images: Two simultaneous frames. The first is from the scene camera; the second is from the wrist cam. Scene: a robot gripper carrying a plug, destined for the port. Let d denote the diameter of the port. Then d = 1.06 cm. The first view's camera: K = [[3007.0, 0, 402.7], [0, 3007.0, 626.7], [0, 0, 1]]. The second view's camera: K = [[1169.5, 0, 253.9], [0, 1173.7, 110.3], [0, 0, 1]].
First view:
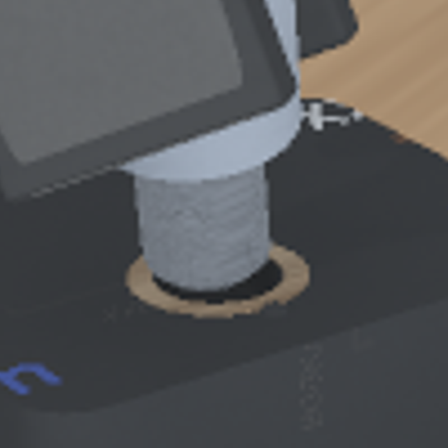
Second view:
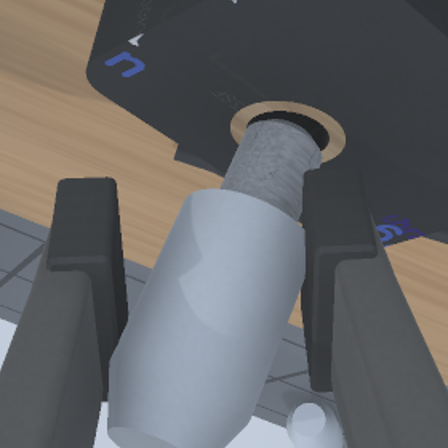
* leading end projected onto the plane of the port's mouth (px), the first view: (208, 274)
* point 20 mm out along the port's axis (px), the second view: (265, 278)
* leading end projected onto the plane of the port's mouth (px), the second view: (288, 130)
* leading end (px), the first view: (208, 264)
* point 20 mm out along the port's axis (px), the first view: (210, 38)
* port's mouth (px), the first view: (218, 275)
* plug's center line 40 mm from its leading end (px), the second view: (162, 432)
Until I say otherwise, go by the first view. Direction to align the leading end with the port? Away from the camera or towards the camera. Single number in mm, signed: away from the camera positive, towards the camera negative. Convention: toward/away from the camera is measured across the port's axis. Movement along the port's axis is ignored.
-0.2
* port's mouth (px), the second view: (287, 134)
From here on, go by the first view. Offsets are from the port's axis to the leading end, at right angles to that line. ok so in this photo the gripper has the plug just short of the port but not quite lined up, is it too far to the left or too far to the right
too far to the left
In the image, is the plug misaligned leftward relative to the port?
Yes
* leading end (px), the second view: (287, 136)
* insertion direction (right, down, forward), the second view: [0.15, -0.82, 0.55]
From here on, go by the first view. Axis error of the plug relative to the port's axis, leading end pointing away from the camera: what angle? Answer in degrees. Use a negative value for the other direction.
12
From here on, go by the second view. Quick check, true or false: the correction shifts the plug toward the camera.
False
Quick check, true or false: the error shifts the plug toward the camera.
True
